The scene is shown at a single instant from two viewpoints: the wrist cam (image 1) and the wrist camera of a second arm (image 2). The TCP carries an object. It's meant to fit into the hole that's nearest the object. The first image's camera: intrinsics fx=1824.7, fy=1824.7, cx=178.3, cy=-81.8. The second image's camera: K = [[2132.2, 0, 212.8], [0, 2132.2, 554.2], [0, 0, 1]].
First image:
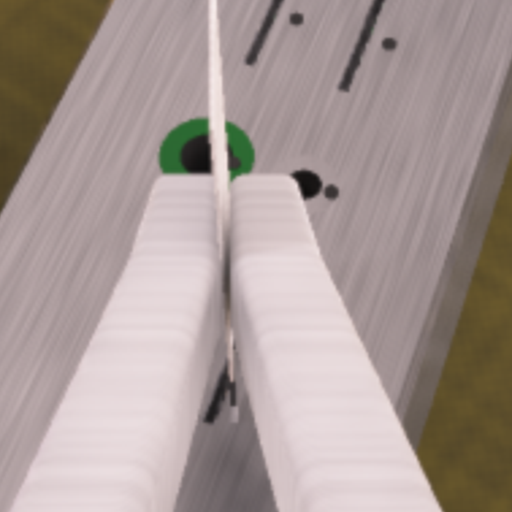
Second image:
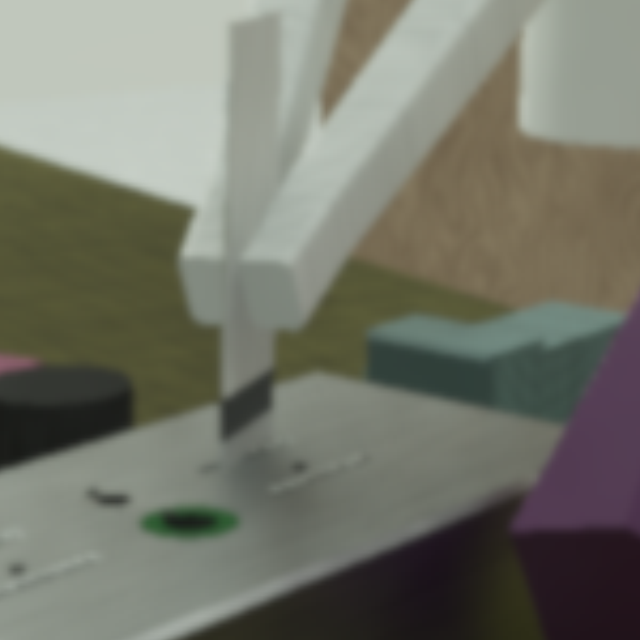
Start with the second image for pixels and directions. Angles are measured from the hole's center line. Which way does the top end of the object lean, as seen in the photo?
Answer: Right

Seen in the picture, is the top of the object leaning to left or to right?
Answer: right
